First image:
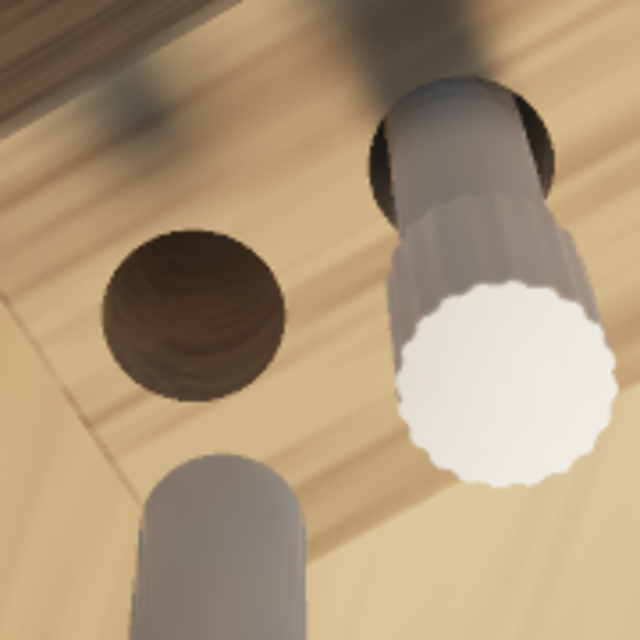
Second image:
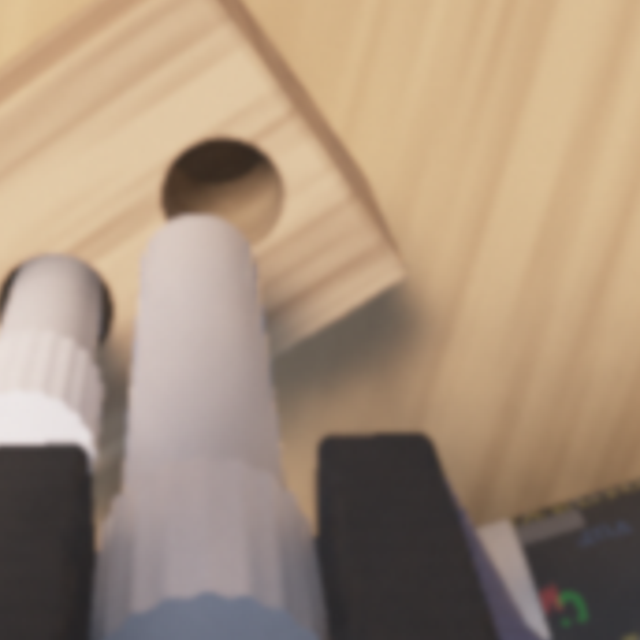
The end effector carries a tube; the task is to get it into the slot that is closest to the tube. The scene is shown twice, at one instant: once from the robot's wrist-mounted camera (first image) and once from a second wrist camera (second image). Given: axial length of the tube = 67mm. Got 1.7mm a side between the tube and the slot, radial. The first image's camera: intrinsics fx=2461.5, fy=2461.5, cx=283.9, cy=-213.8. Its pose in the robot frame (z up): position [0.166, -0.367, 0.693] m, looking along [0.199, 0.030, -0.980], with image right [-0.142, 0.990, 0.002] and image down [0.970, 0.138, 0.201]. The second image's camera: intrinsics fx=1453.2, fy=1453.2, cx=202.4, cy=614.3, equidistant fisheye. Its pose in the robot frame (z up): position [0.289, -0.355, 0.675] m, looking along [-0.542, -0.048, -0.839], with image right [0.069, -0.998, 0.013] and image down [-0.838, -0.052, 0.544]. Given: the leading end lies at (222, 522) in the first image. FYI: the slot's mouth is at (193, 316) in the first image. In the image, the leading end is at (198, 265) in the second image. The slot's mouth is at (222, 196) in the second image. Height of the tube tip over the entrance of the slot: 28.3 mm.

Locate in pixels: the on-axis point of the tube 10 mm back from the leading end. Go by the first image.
(219, 602)
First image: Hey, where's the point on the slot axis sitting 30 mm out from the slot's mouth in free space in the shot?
(177, 509)
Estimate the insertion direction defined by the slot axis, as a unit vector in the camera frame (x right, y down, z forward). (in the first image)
[0.00, -0.20, 0.98]
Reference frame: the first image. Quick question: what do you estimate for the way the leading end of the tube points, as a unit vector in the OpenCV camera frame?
[0.00, -0.20, 0.98]
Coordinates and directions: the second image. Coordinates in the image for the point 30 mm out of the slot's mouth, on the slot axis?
(230, 287)
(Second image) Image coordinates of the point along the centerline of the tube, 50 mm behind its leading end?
(205, 533)
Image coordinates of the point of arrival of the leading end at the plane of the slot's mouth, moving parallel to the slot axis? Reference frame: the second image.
(195, 183)
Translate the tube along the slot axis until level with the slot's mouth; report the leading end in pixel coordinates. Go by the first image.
(231, 338)
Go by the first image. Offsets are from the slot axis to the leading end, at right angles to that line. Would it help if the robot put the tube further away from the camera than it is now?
No
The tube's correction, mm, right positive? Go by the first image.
-3.0 mm
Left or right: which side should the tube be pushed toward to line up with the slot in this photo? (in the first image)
left
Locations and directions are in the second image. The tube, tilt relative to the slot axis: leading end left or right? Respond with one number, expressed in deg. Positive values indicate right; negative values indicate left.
0
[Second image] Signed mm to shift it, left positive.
-2.9 mm
